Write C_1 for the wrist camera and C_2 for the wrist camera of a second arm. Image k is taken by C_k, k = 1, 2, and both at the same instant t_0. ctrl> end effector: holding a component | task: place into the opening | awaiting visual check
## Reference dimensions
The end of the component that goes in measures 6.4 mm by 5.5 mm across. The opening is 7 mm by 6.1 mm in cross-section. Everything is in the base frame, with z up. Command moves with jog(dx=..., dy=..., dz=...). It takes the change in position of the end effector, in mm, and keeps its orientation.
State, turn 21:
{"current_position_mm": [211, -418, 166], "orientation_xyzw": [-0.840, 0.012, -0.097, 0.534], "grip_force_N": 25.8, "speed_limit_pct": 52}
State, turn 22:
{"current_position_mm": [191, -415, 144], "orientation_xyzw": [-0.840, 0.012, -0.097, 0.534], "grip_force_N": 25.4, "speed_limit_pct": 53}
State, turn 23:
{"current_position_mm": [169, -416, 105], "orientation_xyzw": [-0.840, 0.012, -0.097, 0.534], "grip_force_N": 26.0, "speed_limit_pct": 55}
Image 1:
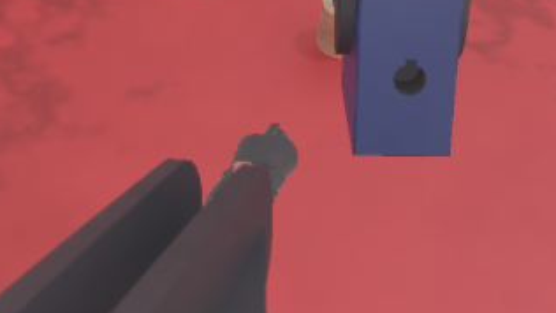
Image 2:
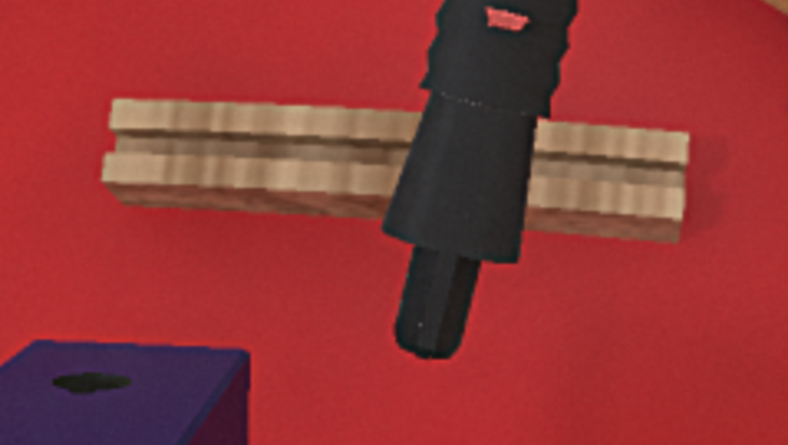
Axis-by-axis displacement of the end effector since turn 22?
[-22, -1, -39]
